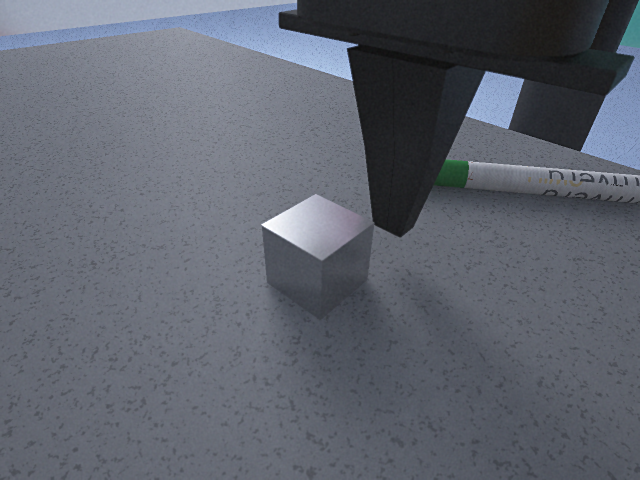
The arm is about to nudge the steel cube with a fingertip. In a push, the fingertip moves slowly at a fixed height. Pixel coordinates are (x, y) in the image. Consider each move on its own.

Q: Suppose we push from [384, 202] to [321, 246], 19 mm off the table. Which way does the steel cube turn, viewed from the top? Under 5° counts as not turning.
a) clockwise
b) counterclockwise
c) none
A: c

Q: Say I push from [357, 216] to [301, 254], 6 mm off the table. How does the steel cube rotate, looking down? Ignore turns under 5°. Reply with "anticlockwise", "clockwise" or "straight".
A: anticlockwise

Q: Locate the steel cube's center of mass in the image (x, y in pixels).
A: [317, 254]

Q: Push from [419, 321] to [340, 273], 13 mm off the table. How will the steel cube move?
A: It slides along with almost no turn.

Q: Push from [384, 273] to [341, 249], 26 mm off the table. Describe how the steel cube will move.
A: It slides along with almost no turn.

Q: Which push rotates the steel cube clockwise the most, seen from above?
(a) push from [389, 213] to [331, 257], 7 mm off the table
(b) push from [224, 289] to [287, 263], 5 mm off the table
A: (b)

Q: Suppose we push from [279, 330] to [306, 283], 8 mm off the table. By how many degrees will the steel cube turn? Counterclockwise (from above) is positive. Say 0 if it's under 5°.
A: 0

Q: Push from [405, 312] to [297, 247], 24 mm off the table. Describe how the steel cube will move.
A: It slides, and turns clockwise by about 30° (seen from above).
